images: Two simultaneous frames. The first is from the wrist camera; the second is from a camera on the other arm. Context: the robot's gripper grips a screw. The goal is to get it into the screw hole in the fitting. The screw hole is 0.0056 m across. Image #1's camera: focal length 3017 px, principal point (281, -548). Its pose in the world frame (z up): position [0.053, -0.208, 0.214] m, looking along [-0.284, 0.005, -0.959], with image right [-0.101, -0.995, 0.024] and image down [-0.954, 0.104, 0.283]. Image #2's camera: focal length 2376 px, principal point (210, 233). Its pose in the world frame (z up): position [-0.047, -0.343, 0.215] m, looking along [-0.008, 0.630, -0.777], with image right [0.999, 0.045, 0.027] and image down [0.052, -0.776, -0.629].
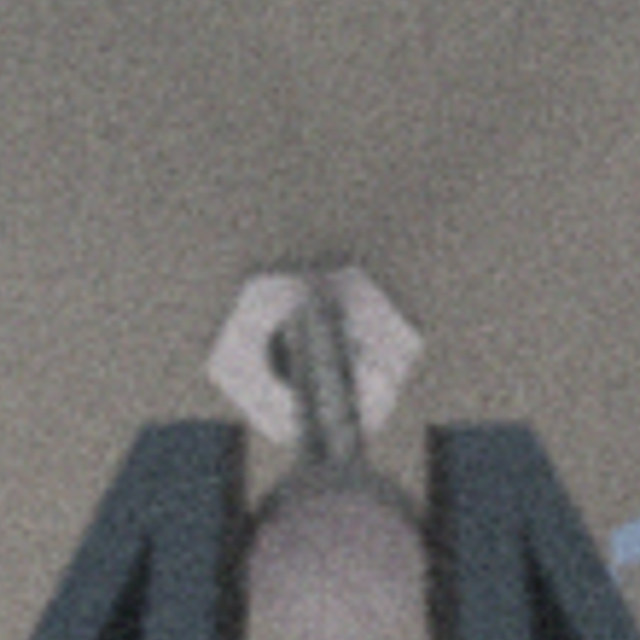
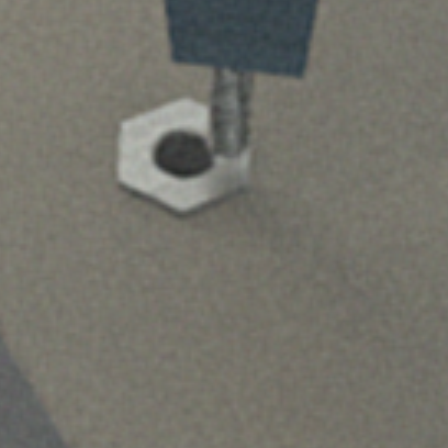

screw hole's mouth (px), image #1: (313, 355)
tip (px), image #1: (320, 322)
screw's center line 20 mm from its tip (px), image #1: (334, 532)
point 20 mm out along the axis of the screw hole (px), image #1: (326, 564)
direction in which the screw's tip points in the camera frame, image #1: [-0.02, -0.28, 0.96]
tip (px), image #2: (228, 142)
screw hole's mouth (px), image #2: (184, 153)
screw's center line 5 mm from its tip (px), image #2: (229, 104)
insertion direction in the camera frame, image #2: [-0.03, 0.63, 0.78]
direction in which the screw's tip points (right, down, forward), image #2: [-0.03, 0.63, 0.78]
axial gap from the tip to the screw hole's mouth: 2.5 mm
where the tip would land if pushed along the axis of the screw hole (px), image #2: (227, 161)
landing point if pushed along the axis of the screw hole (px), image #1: (319, 298)
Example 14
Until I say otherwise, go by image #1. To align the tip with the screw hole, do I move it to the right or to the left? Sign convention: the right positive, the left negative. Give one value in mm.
-0.5
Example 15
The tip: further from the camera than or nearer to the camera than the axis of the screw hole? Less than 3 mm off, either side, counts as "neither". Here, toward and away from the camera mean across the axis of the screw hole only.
nearer
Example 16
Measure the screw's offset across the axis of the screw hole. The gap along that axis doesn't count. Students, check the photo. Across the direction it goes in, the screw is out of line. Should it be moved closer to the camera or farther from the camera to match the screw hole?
Farther
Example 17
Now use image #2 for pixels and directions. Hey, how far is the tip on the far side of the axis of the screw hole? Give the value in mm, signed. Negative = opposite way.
-0.8
